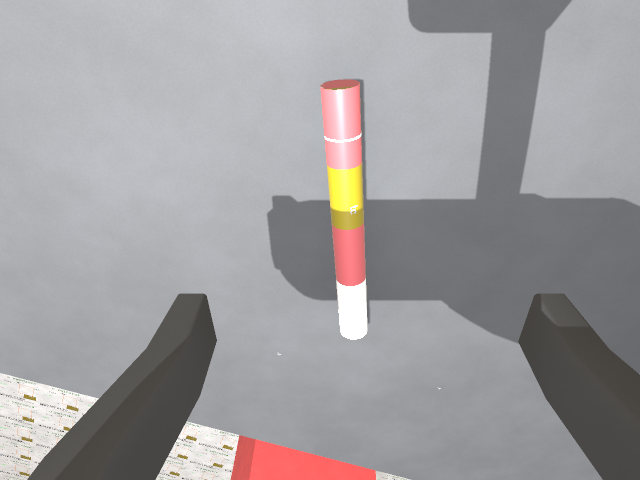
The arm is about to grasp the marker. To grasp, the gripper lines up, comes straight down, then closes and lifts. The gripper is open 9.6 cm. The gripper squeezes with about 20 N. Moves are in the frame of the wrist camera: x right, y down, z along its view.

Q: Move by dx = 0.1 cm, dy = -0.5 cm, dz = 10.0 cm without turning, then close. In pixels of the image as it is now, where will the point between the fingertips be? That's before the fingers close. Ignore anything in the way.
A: (348, 275)

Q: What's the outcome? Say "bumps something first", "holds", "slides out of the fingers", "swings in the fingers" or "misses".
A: holds

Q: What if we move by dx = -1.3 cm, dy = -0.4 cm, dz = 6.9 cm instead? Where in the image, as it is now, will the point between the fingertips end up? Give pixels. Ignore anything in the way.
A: (322, 284)

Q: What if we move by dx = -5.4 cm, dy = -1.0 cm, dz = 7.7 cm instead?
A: (238, 268)

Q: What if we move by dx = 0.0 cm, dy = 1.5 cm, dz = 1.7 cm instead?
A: (361, 352)

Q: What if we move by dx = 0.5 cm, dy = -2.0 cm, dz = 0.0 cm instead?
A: (382, 253)

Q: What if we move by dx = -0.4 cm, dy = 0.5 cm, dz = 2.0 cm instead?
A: (350, 324)

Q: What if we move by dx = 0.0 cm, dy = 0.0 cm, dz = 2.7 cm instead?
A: (358, 305)

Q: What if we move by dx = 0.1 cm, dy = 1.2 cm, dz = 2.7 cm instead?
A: (362, 339)
